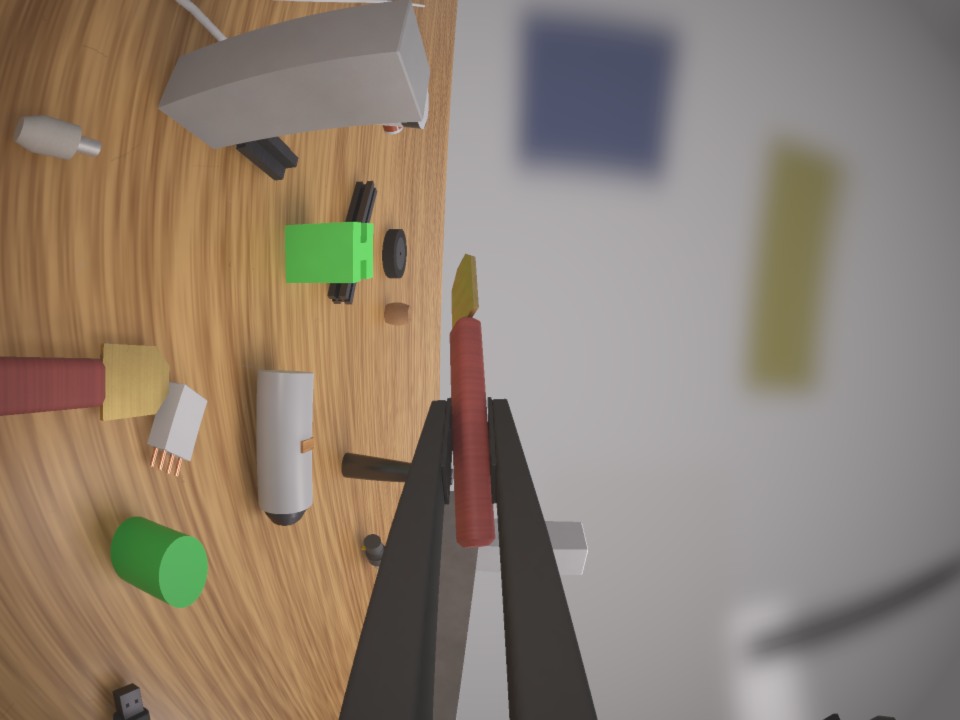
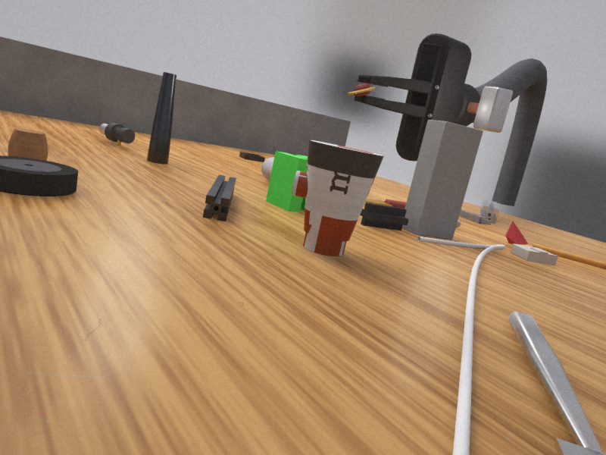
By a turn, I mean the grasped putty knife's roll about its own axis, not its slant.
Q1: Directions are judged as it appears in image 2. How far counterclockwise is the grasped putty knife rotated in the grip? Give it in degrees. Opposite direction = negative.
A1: 22

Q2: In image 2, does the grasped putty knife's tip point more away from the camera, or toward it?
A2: Toward

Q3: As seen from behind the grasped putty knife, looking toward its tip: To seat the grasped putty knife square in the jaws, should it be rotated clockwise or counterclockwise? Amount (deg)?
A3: Counterclockwise, 22 deg
